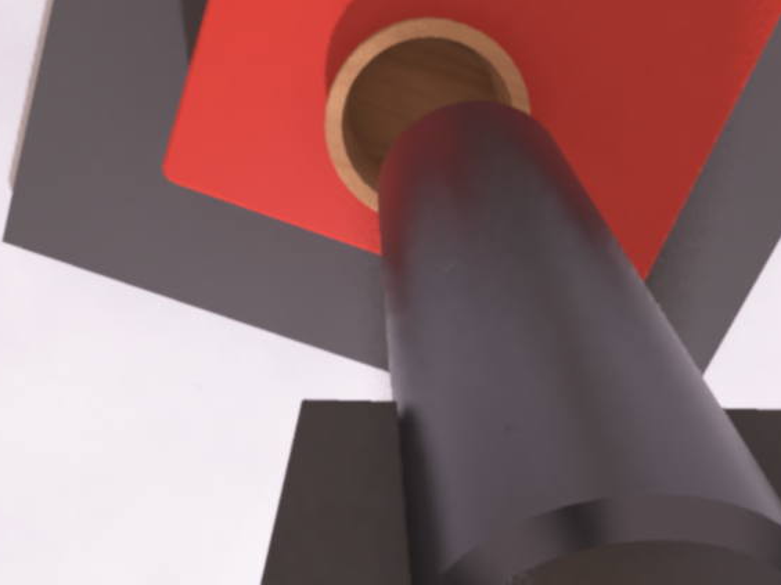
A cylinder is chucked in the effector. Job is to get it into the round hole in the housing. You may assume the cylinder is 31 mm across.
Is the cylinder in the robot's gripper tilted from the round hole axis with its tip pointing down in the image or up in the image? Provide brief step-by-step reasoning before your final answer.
Tip at (469, 186)
50 mm back along its center line: (530, 375)
If it were straight, that would be at (517, 297)
The difference has a component of 82.0 px down in the image
At about 8.46 px/mm, that's 82.0 / 8.46 = 9.7 mm
Its rear end leans asin(9.7 / 50) = 11° that way, so its tip points up in the image
Answer: up
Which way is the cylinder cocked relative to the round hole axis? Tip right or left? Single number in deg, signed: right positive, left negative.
-3
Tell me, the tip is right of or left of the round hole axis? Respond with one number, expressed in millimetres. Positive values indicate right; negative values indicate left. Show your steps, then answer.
Tip at (469, 186), round hole at (427, 125)
Gap along the axis ≈ 37.3 mm
Pushed straight in, it lands at (451, 144)
Its miss has a component of 25.2 px right
Scale that way ≈ 4.73 px/mm
Offset = 25.2 / 4.73 = 5.3 mm
Answer: 5.3
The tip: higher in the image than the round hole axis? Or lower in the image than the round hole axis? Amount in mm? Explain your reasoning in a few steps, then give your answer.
Tip at (469, 186), round hole at (427, 125)
Gap along the axis ≈ 37.3 mm
Pushed straight in, it lands at (451, 144)
Its miss has a component of 18.8 px down in the image
Scale that way ≈ 4.7 px/mm
Offset = 18.8 / 4.7 = 4.0 mm
Answer: lower, 4.0 mm
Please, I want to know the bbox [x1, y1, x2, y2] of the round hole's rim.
[341, 36, 514, 208]
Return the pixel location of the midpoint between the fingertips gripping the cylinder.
(546, 447)
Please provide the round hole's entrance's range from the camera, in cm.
16.6 cm
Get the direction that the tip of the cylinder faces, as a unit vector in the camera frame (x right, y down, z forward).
[-0.01, -0.50, 0.87]
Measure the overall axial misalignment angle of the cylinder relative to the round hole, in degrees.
11°
